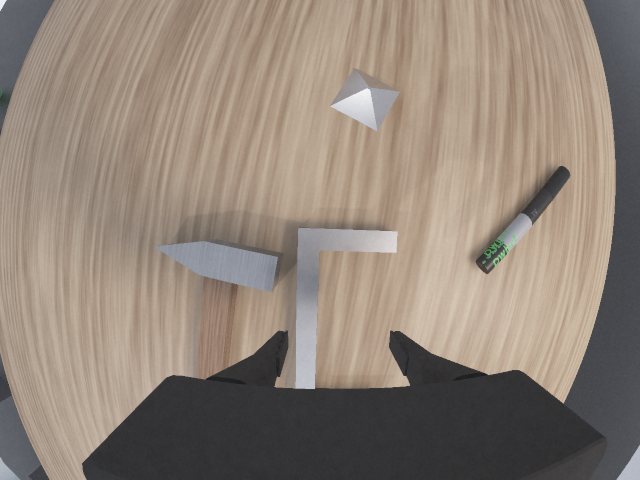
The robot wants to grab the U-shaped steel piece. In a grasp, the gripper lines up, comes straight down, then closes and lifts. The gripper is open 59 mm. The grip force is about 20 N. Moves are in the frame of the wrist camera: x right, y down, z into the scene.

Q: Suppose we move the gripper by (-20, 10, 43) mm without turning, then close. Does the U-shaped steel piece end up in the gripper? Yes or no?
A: No

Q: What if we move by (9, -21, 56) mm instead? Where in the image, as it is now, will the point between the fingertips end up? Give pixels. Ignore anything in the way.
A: (346, 289)

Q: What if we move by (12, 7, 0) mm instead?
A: (360, 350)

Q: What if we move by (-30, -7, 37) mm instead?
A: (293, 312)

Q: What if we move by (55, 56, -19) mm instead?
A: (429, 428)
